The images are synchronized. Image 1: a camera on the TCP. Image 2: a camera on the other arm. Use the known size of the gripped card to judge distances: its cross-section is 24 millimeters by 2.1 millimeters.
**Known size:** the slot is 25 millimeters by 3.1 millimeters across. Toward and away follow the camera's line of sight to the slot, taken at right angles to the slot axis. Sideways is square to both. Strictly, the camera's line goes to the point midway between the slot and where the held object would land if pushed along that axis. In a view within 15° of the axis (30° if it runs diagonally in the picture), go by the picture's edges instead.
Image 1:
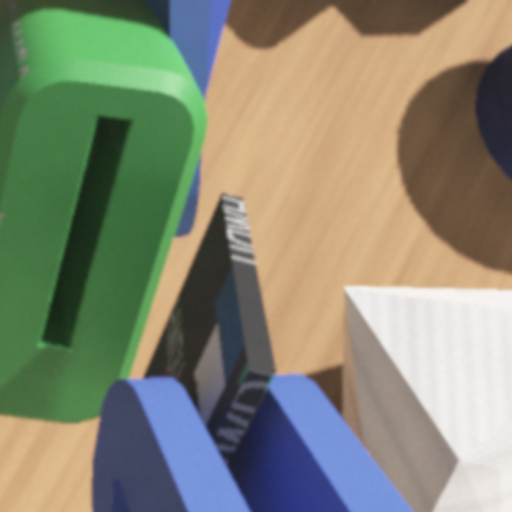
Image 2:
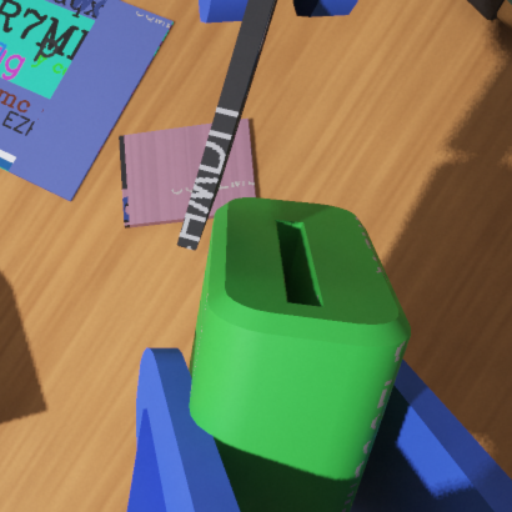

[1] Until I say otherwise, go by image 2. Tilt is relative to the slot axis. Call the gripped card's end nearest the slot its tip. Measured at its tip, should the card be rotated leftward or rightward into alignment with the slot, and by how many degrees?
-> Rightward, 8°
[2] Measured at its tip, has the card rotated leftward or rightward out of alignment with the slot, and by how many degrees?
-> Leftward, 8°
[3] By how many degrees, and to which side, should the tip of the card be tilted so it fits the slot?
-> 8° to the right
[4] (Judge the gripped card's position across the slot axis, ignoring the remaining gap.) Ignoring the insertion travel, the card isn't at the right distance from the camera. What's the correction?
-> Bring it closer to the camera.
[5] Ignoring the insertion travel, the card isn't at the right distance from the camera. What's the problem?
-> It's too far from the camera.
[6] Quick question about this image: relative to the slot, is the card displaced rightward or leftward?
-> It's displaced leftward.
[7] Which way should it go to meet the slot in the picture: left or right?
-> Right
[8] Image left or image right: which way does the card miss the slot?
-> Image left
